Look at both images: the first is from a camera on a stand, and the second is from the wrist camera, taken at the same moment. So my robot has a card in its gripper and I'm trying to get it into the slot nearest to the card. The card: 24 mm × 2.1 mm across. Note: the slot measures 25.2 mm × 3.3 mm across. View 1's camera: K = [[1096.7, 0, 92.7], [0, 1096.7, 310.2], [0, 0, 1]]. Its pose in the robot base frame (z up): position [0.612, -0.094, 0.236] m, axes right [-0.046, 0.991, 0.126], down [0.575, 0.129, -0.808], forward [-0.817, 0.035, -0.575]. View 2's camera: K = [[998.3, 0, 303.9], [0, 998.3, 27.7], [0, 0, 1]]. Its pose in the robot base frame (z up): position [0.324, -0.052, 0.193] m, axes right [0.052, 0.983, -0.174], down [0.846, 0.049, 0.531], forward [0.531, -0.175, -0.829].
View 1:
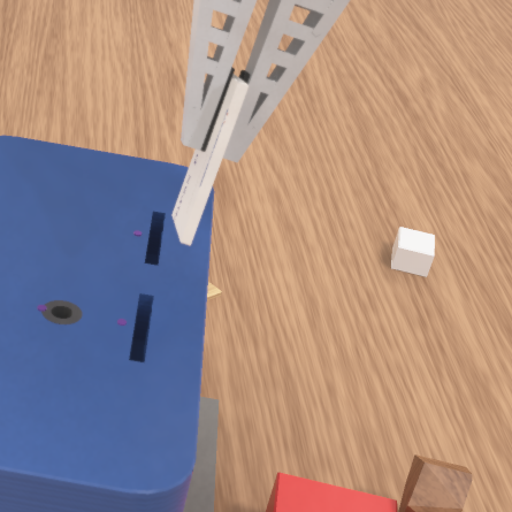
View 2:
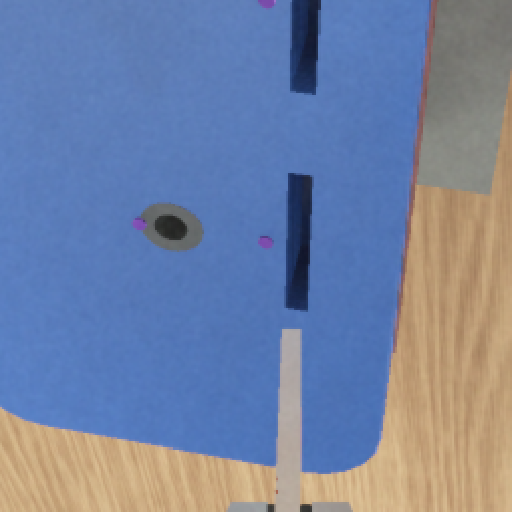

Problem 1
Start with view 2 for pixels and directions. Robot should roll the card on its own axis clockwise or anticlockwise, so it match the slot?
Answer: clockwise
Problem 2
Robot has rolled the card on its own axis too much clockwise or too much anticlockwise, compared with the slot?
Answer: anticlockwise
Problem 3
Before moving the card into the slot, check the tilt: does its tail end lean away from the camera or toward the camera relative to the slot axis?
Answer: Toward
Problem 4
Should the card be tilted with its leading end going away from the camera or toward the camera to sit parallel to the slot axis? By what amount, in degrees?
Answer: Toward, 19.7 degrees
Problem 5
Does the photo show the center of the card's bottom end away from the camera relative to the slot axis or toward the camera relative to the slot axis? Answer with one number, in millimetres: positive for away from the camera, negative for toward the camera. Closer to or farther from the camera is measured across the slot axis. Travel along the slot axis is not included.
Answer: 0.5
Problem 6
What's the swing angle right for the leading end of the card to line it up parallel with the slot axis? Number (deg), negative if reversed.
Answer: 6.5
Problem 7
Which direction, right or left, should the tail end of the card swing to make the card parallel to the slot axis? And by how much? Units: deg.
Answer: Left, 6.5 degrees
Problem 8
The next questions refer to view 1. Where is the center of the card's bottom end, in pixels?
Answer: (180, 230)
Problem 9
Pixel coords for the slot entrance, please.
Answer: (141, 326)
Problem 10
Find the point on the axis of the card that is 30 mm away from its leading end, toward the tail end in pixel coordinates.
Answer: (232, 86)
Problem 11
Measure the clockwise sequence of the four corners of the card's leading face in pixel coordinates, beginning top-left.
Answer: (171, 215), (180, 218), (190, 246), (180, 242)
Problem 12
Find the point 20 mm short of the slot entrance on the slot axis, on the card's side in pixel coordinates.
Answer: (156, 248)
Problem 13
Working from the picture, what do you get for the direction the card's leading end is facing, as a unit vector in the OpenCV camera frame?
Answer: [-0.31, 0.91, 0.28]
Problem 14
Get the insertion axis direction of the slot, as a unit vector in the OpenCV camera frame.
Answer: [-0.13, 0.81, 0.58]
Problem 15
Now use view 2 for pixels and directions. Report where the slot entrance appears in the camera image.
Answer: (298, 245)
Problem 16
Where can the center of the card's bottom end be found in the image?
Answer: (292, 422)
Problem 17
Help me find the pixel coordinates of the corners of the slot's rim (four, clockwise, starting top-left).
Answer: (288, 172), (313, 176), (308, 312), (285, 308)
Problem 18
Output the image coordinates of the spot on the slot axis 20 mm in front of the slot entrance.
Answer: (268, 367)
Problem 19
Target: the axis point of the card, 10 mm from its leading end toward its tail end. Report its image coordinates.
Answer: (290, 483)
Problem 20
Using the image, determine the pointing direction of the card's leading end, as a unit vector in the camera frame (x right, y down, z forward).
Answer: [0.00, -0.25, 0.97]
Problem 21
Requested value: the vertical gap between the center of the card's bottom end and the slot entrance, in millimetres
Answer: 26.0 mm
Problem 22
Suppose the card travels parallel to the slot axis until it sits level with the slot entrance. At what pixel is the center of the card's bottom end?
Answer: (327, 256)
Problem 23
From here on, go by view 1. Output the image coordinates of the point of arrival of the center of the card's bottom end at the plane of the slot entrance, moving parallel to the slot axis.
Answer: (159, 332)
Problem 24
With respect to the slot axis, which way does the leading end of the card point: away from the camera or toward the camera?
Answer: Toward
